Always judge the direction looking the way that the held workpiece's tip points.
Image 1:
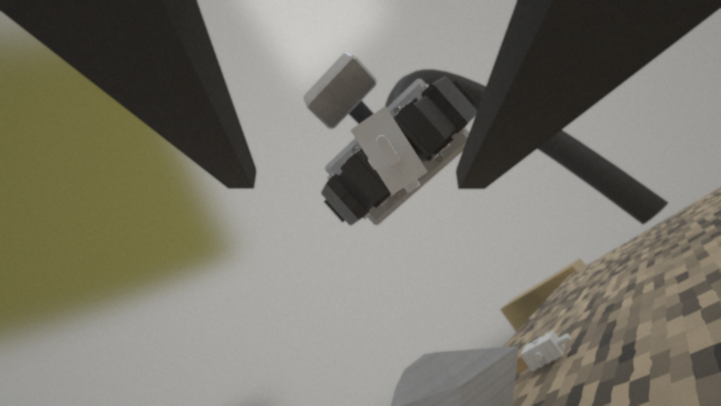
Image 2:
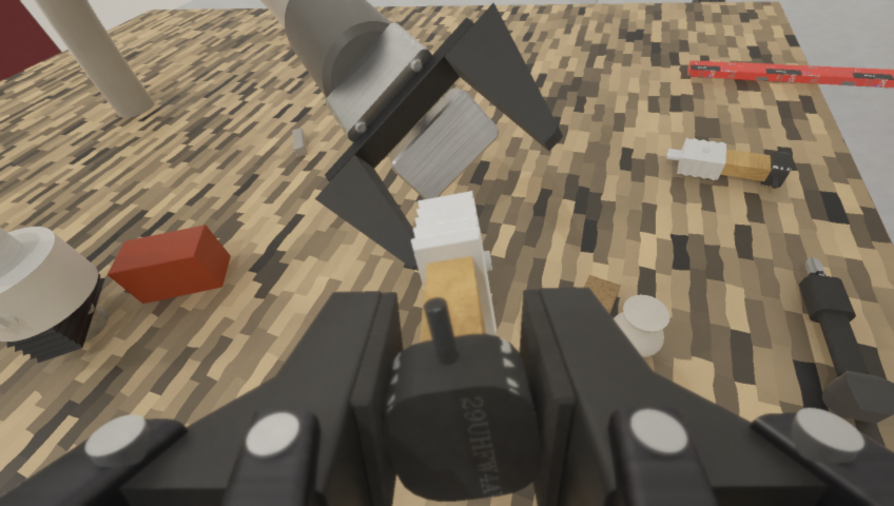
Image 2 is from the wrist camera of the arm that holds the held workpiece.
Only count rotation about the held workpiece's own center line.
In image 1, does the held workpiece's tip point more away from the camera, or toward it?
toward
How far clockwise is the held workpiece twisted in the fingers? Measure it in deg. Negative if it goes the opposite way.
-9
